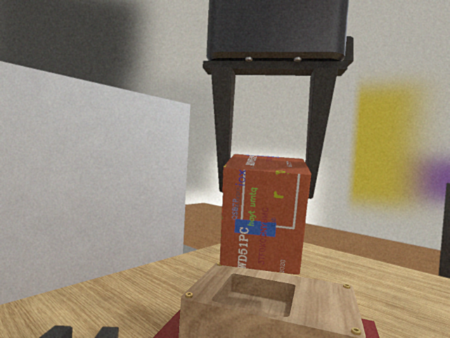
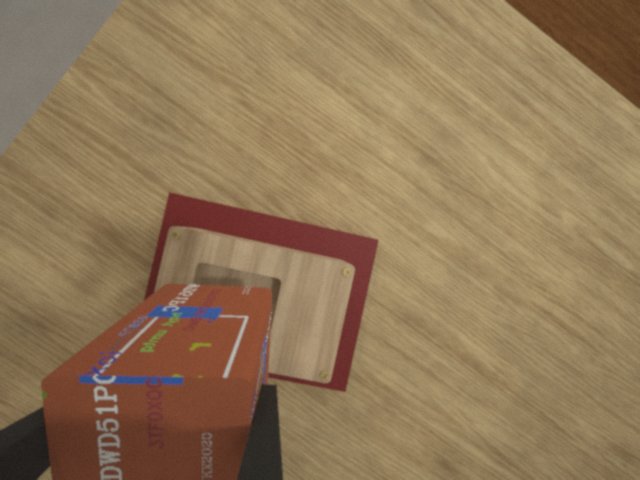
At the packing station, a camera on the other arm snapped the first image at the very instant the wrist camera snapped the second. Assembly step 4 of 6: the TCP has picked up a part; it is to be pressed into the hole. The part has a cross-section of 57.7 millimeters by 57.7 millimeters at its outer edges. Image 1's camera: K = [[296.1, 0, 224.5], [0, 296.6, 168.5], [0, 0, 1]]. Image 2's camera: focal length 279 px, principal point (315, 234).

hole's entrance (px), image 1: (256, 292)
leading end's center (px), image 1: (260, 250)
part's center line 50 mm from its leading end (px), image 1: (265, 190)
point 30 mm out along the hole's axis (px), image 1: (258, 255)
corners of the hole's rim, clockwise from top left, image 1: (232, 273), (296, 284), (289, 317), (210, 300)
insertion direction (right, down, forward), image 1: [-0.06, 1.00, 0.04]
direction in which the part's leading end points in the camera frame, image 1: [-0.04, 0.97, 0.23]
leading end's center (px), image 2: (217, 335)
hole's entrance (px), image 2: (230, 312)
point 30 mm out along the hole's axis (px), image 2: (218, 326)
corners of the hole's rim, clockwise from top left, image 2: (197, 261), (282, 279), (263, 362), (177, 346)
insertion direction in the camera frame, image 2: [-0.07, 0.00, 1.00]
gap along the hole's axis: 35 mm
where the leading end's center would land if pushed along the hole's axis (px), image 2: (232, 316)
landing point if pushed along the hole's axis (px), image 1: (257, 293)
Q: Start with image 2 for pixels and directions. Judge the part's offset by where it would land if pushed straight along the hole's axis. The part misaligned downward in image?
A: Yes
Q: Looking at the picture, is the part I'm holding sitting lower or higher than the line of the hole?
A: lower
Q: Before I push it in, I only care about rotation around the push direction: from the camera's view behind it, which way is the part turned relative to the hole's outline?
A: Counterclockwise
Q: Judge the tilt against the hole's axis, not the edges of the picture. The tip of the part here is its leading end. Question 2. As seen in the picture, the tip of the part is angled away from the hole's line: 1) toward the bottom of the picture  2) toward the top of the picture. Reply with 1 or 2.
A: 2
